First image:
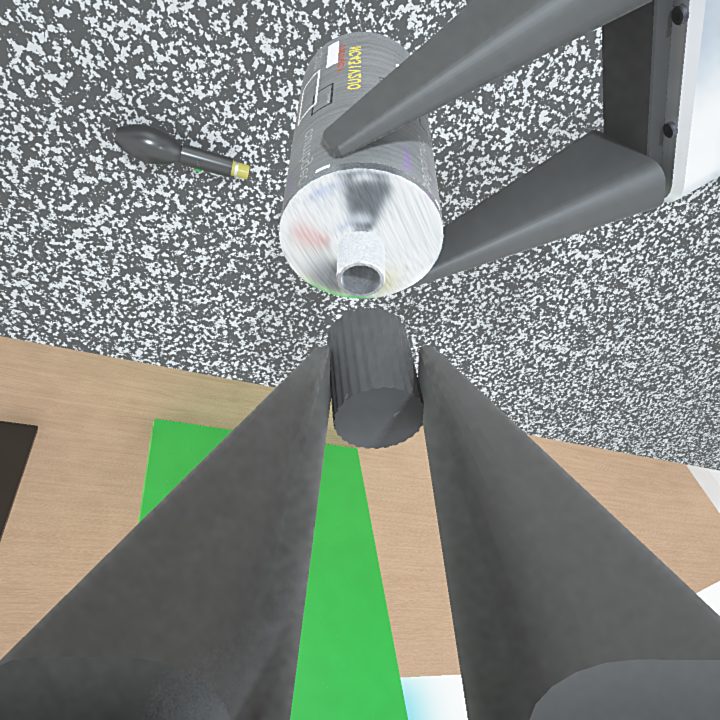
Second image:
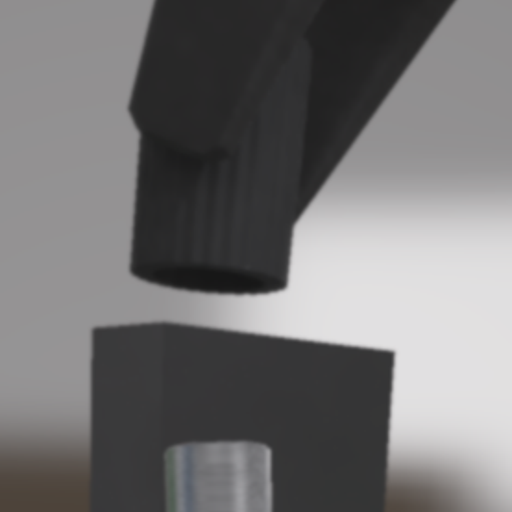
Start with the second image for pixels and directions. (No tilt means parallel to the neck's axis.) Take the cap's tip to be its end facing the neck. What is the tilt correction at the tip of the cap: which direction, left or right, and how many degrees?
Right, 7°
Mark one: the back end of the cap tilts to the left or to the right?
right
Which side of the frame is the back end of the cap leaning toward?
Right
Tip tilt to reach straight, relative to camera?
9° toward the camera.
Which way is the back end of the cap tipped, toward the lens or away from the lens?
Toward the lens
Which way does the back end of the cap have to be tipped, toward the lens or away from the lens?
Away from the lens
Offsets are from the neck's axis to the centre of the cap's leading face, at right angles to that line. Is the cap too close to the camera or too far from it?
Too close
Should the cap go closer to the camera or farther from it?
Farther
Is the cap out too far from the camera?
No
